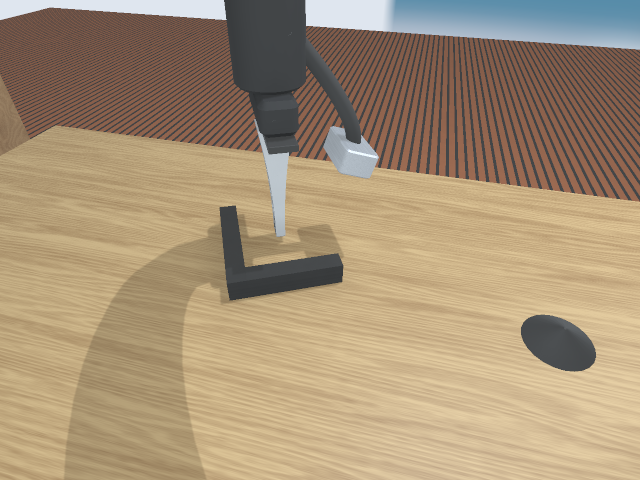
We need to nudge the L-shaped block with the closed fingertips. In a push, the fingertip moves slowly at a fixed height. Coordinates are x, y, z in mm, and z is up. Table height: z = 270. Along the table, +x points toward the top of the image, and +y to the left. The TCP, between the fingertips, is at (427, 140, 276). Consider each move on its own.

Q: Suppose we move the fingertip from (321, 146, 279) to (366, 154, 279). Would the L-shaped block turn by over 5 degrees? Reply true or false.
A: false

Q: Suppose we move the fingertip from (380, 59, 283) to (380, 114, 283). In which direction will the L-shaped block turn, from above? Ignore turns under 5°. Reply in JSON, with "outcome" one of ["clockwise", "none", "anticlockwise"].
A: {"outcome": "none"}

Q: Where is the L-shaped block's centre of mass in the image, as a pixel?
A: (258, 259)
